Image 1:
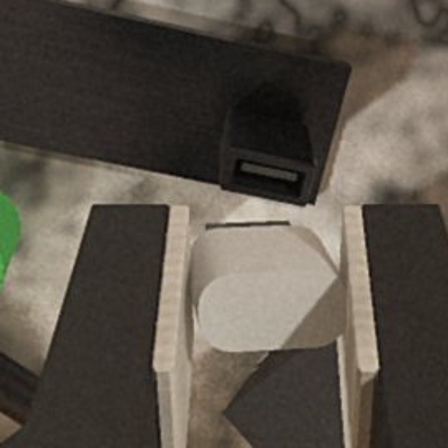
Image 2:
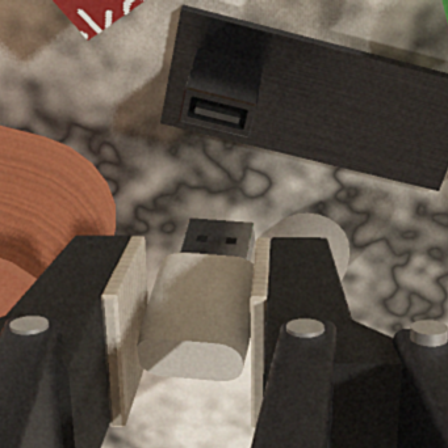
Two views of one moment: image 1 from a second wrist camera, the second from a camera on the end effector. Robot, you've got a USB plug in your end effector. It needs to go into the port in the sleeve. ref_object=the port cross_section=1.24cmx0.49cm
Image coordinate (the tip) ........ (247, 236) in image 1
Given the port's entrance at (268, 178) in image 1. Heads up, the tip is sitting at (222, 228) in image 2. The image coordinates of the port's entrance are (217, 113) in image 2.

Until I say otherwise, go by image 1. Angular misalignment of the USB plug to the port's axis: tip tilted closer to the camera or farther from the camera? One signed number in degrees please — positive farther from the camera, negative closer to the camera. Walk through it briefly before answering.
If it were straight, the USB plug would be seen about 24° from end-on
It's seen about 16° from end-on
Its back end leans 24 - 16 = 8° closer to the camera, so its tip points farther from the camera
So: 8
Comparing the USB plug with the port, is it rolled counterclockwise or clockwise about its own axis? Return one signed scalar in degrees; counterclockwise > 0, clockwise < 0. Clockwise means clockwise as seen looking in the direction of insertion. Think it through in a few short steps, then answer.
Across its tip, its midline runs from (204, 238) to (289, 235)
Matched to the port, that would run from (205, 228) to (288, 244)
So it's rolled about 14° counterclockwise
So: 14
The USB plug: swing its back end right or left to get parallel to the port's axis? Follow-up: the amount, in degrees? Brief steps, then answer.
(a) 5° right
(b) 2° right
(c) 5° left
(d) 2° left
Tip at (247, 236)
30 mm back along its center line: (272, 304)
If it were straight, that would be at (253, 342)
The difference has a component of 21.7 px right
At about 8.59 px/mm, that's 21.7 / 8.59 = 2.5 mm
Its back end leans asin(2.5 / 30) = 5° that way, so its tip points left
So: c
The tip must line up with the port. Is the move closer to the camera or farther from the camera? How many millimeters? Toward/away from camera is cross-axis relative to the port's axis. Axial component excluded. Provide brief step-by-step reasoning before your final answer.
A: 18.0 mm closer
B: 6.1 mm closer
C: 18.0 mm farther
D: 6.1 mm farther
Image 1: tip at (247, 236), port at (268, 178)
Image 2: tip at (222, 228), port at (217, 113)
Let g be the gap along the axis, d the offset away from image 1's camera, and s the offset to the right in image 1
s ≈ -4.0 mm
In image 1 it looks 7.9 mm out along the axis: 0.37 g + 0.93 d + 0.03 s = 7.9
In image 2 it looks 20.0 mm out along the axis: 0.43 g - 0.85 d + 0.29 s = 20.0
Solving: g = 37.1 mm, d = -6.1 mm
So: D
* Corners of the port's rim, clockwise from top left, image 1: (236, 157), (306, 172), (299, 198), (230, 184)
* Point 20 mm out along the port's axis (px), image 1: (273, 225)
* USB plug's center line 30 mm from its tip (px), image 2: (192, 349)
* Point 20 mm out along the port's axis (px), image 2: (207, 157)
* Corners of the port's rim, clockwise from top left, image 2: (190, 95), (248, 110), (243, 130), (186, 116)
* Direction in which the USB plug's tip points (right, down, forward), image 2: [0.12, -0.72, 0.69]
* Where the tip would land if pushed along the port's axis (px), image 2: (239, 138)
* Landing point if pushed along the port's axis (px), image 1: (242, 147)
